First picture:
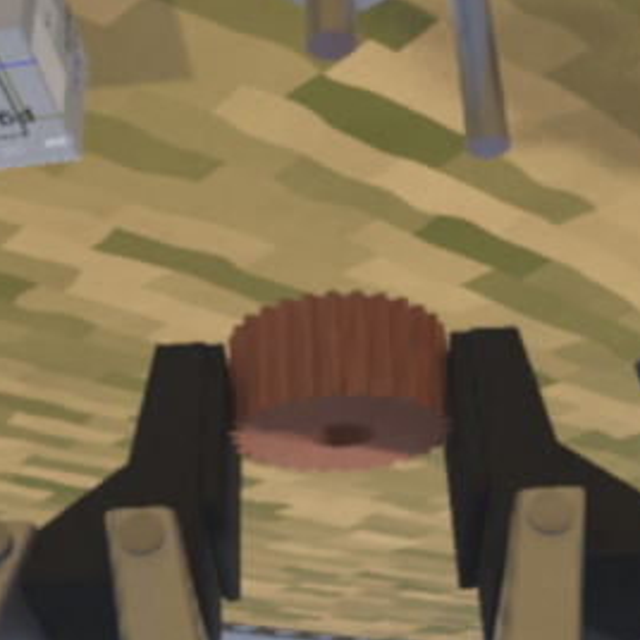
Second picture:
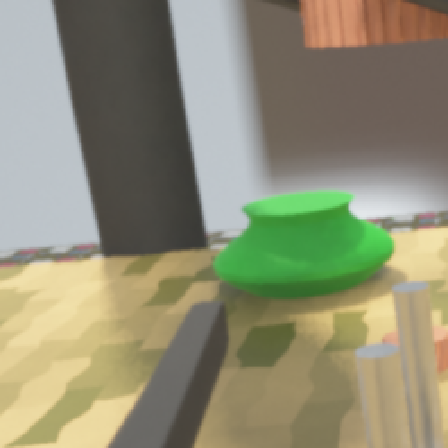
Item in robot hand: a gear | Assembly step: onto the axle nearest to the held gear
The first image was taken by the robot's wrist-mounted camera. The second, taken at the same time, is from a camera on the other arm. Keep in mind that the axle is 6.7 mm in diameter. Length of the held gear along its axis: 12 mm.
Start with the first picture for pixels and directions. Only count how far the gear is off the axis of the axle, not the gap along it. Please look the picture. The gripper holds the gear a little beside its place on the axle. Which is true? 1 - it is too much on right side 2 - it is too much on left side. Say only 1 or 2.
2
